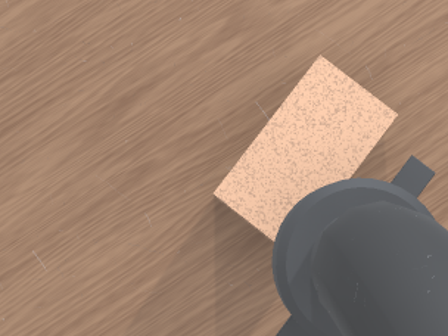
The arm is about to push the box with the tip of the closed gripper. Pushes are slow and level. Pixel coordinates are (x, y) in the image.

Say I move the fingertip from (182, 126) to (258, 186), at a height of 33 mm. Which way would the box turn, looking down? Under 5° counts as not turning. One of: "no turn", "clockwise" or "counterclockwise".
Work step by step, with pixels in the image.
In the image, it goes mostly right.
The center of mass is at (302, 157).
The push's line passes below the center of mass.
Pushing right, below the center of mass, turns it counterclockwise.
Answer: counterclockwise
